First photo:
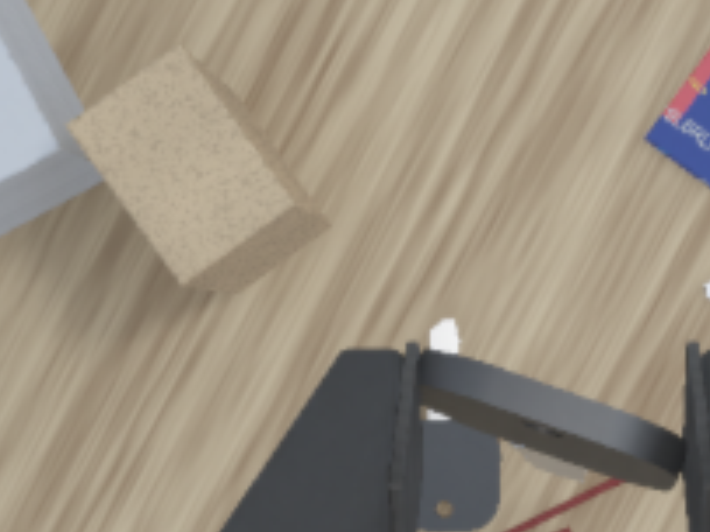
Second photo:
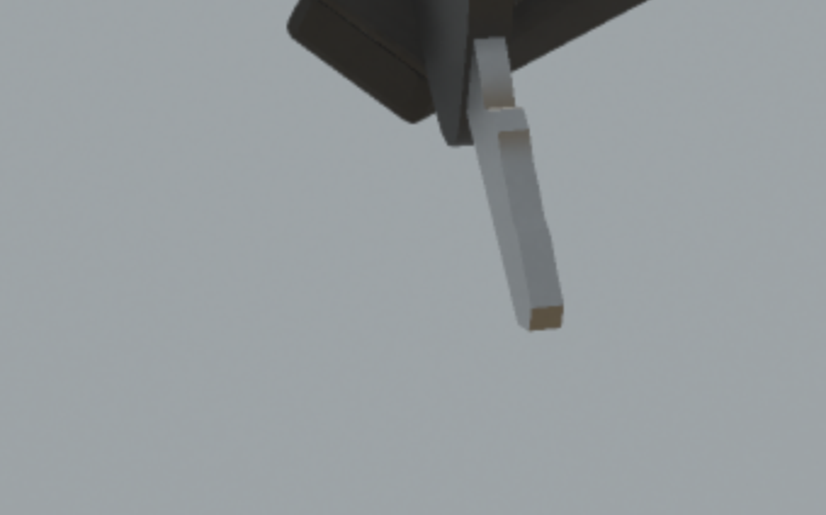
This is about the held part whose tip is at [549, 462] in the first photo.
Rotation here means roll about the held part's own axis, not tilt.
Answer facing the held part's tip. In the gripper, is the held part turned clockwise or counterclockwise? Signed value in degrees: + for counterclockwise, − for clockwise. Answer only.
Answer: 20
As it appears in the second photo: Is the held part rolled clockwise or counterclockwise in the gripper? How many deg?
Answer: 20° counterclockwise
